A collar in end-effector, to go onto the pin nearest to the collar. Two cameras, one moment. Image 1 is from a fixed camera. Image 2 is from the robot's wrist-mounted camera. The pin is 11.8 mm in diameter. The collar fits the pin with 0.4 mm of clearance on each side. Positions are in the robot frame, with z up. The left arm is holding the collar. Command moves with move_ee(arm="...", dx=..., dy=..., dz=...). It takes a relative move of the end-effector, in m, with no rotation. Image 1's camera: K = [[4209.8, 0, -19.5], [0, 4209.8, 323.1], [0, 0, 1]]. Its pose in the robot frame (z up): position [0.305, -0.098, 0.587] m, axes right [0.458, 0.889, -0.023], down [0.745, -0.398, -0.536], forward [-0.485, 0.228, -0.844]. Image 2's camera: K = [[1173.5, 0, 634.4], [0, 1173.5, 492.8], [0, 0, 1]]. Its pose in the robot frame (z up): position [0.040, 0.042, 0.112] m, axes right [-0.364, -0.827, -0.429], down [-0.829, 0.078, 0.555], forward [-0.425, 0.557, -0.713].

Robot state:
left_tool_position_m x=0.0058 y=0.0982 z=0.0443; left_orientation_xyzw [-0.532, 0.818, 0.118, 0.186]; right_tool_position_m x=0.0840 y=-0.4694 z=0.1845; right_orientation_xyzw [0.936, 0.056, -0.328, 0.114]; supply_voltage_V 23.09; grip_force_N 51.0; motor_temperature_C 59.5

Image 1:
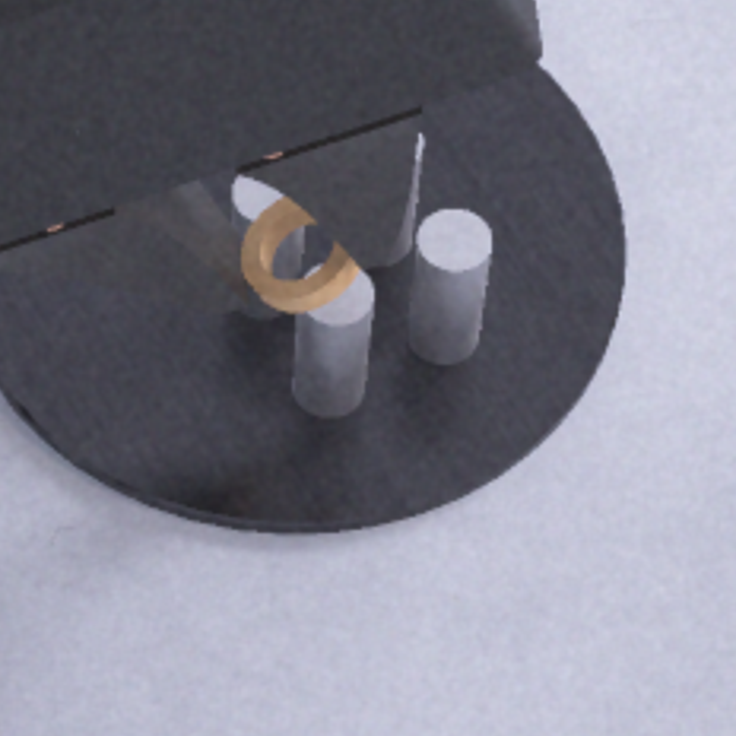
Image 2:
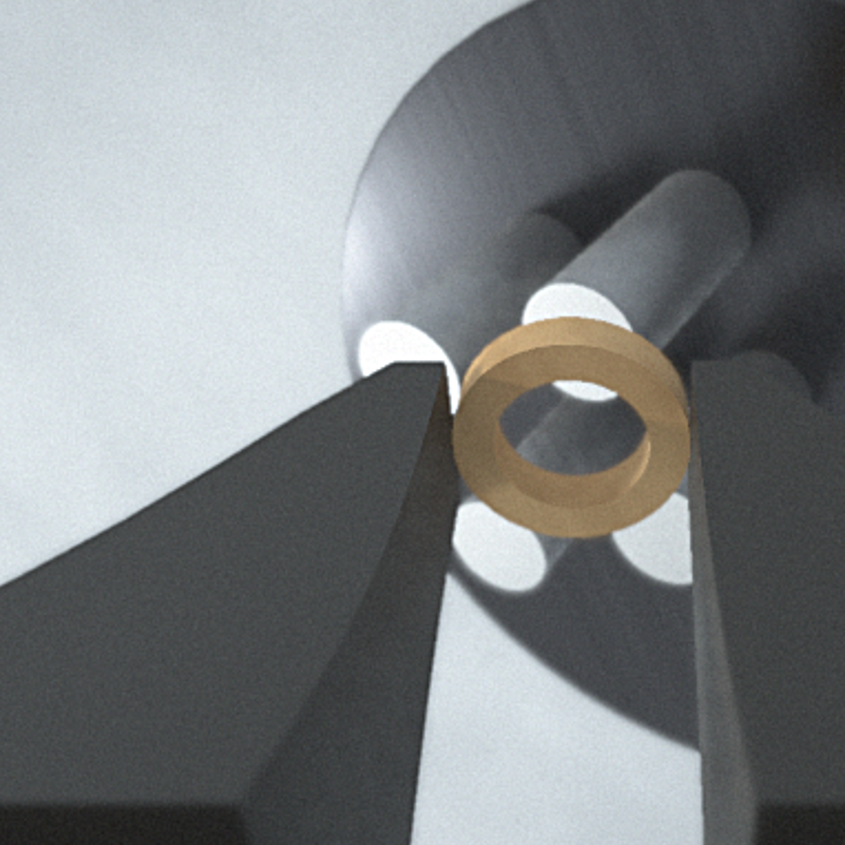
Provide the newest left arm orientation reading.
[-0.532, 0.818, 0.118, 0.186]
